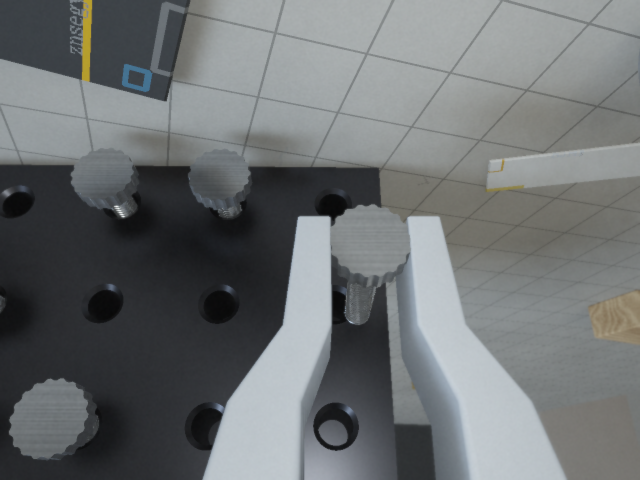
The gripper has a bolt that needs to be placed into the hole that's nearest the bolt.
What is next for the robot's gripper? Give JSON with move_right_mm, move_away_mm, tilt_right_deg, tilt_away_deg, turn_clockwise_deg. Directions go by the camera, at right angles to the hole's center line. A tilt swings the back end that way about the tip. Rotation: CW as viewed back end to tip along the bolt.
{"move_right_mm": -5.6, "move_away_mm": 1.2, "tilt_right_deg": 1, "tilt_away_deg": -3, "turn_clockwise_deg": 0}
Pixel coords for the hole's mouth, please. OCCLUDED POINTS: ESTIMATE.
(334, 304)
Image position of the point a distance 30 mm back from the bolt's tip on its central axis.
(367, 253)
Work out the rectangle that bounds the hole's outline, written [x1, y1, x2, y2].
[318, 289, 350, 319]
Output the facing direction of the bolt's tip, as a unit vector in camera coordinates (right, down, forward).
[0.00, 0.49, 0.87]
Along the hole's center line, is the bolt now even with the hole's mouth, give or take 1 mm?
Yes
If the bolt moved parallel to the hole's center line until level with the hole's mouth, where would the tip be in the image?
(357, 313)
